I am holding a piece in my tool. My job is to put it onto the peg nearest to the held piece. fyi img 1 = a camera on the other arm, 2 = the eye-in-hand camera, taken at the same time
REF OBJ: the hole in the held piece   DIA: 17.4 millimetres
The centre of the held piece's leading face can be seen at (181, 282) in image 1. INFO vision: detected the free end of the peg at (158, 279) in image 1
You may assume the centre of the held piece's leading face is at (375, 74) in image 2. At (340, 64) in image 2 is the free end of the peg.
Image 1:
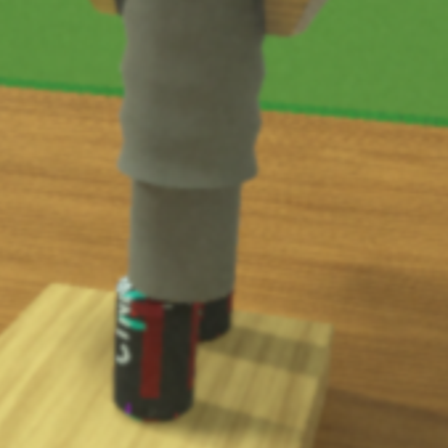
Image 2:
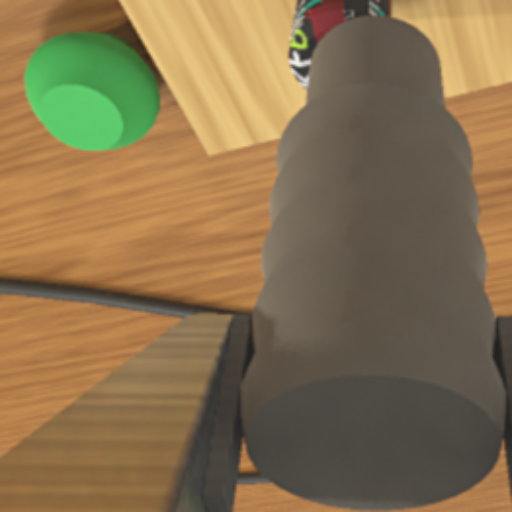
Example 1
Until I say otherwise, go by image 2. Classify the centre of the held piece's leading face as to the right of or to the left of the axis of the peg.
right
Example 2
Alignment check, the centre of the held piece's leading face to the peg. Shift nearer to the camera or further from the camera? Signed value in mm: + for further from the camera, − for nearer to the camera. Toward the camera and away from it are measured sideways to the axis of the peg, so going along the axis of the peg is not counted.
-0.8
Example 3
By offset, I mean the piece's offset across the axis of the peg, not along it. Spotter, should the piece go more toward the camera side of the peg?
Yes
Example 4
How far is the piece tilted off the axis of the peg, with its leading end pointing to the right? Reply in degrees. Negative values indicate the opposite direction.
0
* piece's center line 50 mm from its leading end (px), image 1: (195, 32)
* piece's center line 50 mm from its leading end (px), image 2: (374, 314)
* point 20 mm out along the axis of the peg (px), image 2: (335, 140)
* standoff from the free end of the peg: 1.1 mm
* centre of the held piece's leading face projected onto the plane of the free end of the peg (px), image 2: (375, 70)
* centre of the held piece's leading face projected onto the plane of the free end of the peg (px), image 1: (180, 287)
